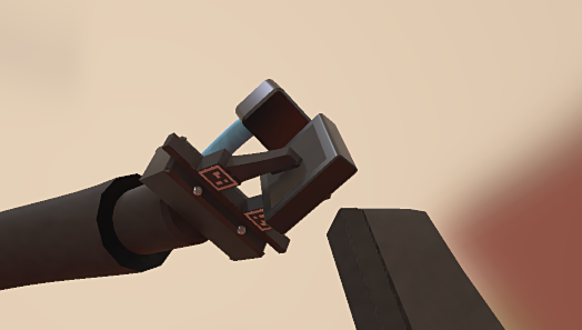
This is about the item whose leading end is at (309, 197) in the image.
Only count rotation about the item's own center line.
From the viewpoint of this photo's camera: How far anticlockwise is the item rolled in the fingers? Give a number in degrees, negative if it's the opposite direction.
+7.0
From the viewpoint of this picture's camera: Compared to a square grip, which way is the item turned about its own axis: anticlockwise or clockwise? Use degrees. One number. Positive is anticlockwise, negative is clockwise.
+7.0
